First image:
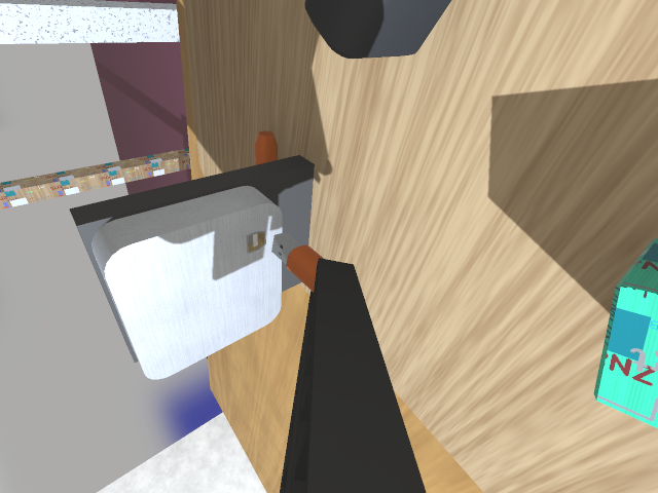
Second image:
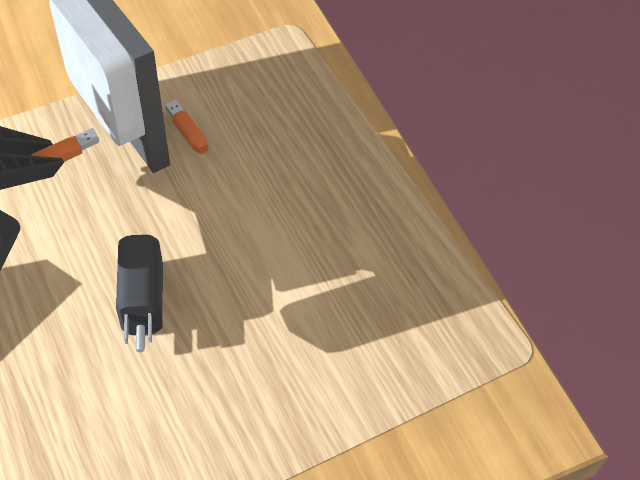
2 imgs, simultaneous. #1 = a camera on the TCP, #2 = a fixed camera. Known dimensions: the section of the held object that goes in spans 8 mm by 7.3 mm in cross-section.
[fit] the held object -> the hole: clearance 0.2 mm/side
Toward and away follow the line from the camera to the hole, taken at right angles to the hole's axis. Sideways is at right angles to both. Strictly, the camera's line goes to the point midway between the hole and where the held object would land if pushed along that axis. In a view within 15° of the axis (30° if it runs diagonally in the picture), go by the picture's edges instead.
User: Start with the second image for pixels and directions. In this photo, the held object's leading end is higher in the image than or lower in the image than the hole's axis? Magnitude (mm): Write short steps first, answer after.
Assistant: Tip at (96, 135), hole at (105, 119)
Gap along the axis ≈ 8.9 mm
Pushed straight in, it lands at (109, 129)
Its miss has a component of 10.9 px toward the bottom of the picture
Scale that way ≈ 1.69 px/mm
Offset = 10.9 / 1.69 = 6.4 mm
Answer: 6.4 mm lower
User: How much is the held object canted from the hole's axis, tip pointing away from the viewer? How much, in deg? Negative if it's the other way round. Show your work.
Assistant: If it were straight, the held object would be seen about 79° from end-on
It's seen about 81° from end-on
Its rear end leans 81 - 79 = 2° away from the viewer, so its tip points toward the viewer
Answer: -2
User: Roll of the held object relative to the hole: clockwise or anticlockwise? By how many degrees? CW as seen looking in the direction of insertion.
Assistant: 9° clockwise
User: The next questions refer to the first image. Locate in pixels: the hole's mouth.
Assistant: (256, 241)
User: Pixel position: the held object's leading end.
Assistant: (279, 241)
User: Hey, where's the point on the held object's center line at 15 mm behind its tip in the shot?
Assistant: (302, 260)
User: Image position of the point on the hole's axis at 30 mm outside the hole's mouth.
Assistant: (297, 281)
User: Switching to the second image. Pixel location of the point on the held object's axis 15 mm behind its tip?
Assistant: (73, 146)
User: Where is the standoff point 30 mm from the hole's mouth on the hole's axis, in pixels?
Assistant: (59, 140)
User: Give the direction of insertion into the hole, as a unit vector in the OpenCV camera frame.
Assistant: [0.83, -0.44, 0.34]
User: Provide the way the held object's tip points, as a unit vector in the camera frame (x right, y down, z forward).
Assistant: [0.84, -0.45, 0.30]
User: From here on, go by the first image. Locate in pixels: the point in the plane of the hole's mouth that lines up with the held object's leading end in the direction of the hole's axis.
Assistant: (268, 230)
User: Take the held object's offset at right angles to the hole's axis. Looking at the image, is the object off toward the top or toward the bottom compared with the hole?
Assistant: It's off toward the top of the image.
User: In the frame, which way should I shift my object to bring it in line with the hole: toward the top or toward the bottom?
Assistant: bottom
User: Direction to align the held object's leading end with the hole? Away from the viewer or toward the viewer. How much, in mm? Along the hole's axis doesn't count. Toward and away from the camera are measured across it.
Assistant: 0.5 mm toward
